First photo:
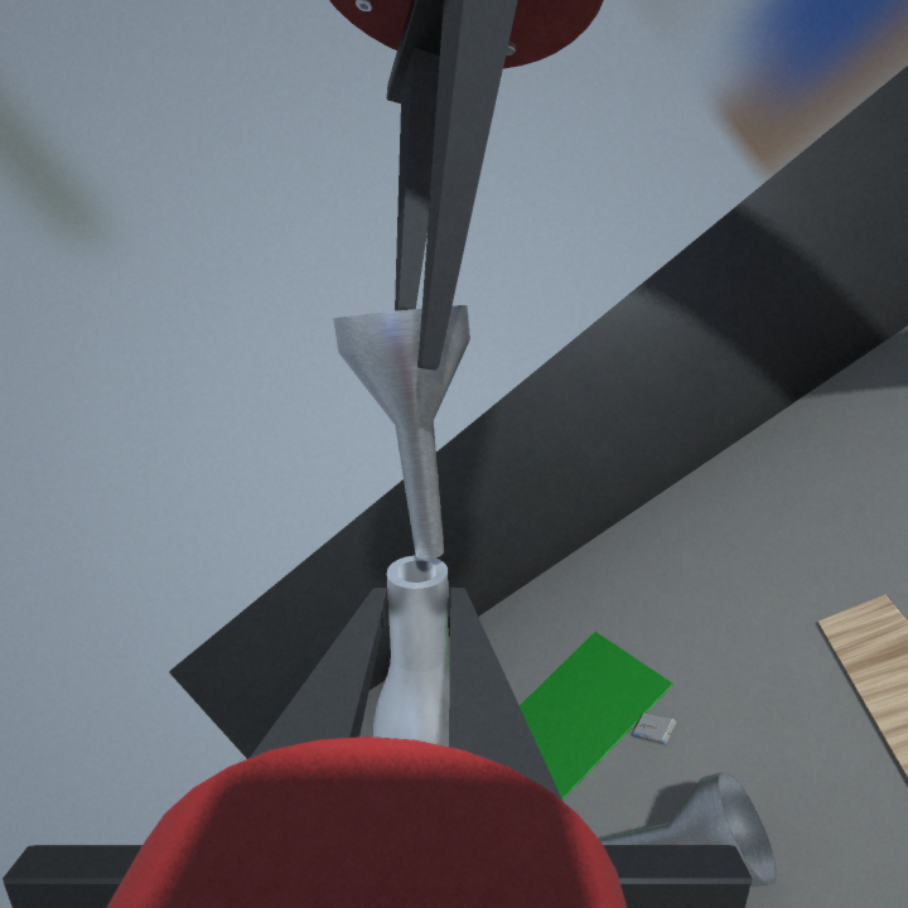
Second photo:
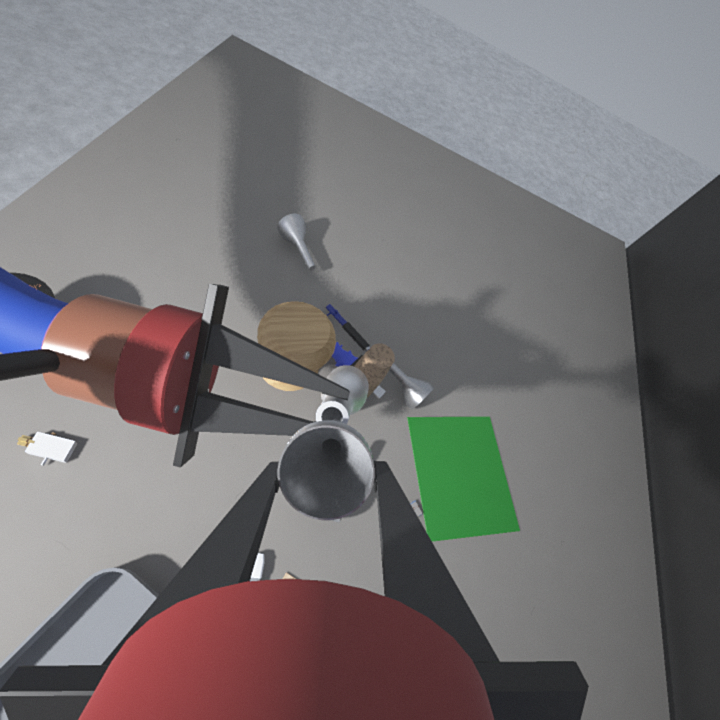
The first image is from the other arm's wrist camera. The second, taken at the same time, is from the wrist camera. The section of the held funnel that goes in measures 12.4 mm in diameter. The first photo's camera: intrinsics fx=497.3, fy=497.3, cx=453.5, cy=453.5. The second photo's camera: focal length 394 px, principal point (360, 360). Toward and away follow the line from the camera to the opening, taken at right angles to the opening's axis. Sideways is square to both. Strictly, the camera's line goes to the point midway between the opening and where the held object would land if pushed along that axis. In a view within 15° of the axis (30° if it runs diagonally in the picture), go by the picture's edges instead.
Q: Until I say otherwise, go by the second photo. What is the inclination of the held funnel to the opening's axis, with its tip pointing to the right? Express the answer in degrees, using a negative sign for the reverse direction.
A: -2
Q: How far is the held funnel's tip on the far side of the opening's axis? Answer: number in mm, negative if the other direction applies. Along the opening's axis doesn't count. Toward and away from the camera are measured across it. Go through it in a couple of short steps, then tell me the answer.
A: The second photo: tip at (335, 427), opening at (332, 417)
The first photo: tip at (429, 552), opening at (417, 571)
Let g be the gap along the axis, d the offset away from the second photo's camera, and s the offset to the right in the second photo
s ≈ 4.8 mm
In the second photo it looks 4.6 mm out along the axis: 0.32 g + 0.95 d - 0.03 s = 4.6
In the first photo it looks 6.1 mm out along the axis: 0.85 g - 0.13 d + 0.52 s = 6.1
Solving: g = 4.8 mm, d = 3.4 mm
=> 3.4
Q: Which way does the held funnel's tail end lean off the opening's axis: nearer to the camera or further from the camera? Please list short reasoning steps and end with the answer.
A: Tip at (335, 427)
50 mm back along its center line: (330, 451)
If it were straight, that would be at (322, 459)
The difference has a component of 10.1 px nearer to the camera
At about 1.93 px/mm, that's 10.1 / 1.93 = 5.2 mm
Its tail end leans asin(5.2 / 50) = 6° that way, so its tip points further from the camera
=> Nearer
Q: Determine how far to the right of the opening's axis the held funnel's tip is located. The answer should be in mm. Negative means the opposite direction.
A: 4.8
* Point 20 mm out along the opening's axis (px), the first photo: (416, 517)
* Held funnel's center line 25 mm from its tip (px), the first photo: (421, 483)
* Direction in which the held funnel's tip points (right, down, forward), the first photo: [0.10, 0.96, 0.27]
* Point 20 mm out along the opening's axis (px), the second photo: (327, 427)
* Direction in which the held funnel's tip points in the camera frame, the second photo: [-0.01, -0.07, 1.00]
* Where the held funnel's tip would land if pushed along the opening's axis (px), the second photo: (336, 425)
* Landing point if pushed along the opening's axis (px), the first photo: (430, 564)
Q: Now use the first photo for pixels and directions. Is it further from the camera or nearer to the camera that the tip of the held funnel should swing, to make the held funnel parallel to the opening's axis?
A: Further
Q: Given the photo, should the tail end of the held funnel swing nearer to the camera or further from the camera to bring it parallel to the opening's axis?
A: Nearer
